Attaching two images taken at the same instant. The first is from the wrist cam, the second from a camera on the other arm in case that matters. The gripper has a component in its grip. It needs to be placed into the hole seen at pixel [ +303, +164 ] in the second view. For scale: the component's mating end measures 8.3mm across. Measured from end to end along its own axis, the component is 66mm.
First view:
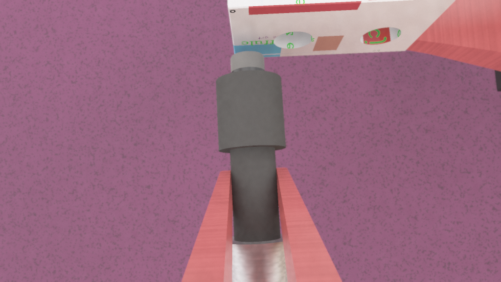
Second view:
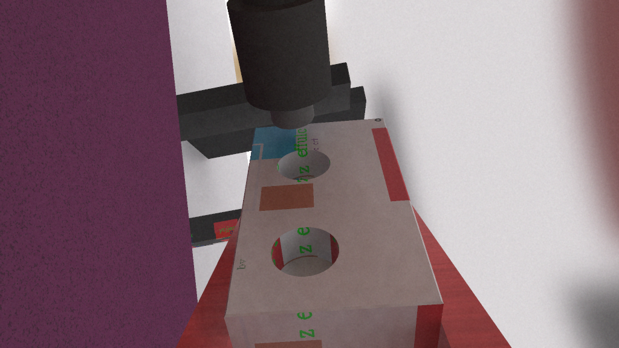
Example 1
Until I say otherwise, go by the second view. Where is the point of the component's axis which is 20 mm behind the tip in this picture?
(277,15)

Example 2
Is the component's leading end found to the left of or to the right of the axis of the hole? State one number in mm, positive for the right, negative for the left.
-1.0

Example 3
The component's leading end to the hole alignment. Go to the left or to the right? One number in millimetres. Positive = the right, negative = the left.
1.0

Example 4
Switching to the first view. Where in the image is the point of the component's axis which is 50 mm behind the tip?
(258,265)

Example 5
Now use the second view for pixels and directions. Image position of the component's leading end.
(293,118)

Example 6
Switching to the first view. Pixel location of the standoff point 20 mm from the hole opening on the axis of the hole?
(298,120)

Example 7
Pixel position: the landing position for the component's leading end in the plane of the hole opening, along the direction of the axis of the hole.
(246,45)

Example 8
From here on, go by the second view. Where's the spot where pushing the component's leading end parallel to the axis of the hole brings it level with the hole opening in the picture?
(294,132)

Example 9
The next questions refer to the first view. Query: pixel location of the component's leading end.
(247,57)

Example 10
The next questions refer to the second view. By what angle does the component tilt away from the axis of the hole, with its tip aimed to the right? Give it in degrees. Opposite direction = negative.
2

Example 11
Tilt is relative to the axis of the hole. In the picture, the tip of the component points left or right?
right

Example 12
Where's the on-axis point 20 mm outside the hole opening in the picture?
(292,55)

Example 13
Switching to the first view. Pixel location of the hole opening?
(293,40)

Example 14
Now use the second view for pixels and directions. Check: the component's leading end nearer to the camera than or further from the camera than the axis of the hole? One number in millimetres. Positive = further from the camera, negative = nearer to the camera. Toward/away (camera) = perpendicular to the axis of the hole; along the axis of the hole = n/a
11.5

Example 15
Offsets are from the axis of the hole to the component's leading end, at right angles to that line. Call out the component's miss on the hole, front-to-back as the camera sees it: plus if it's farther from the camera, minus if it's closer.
+11.5 mm

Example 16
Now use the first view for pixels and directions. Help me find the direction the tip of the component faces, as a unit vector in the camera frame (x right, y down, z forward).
[-0.05, -0.99, 0.14]

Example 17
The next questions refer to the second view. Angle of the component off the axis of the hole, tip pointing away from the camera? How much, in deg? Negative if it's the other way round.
1

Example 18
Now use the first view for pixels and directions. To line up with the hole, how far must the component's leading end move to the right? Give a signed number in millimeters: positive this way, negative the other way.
11.5

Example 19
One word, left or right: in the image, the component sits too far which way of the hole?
left
